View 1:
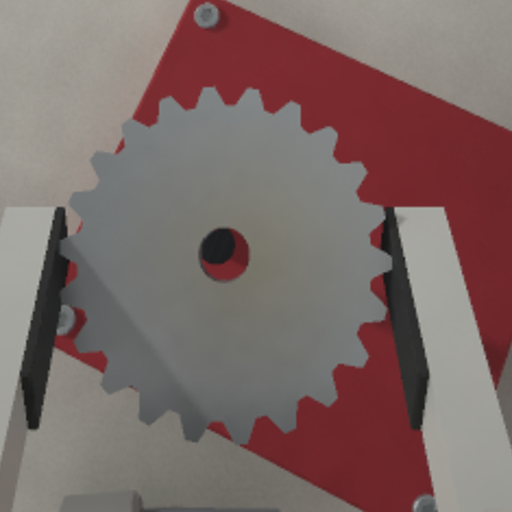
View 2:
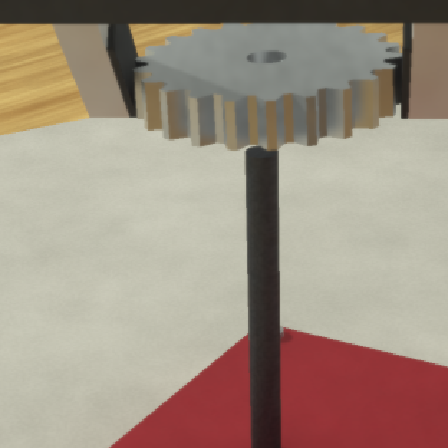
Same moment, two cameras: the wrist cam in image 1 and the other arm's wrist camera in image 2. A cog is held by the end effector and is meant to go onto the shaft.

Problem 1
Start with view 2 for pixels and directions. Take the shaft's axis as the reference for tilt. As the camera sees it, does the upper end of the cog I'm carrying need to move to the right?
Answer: Yes
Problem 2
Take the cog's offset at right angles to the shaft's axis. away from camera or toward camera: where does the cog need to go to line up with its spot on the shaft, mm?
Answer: away from camera, 1 mm
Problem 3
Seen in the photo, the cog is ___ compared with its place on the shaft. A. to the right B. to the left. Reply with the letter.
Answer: A
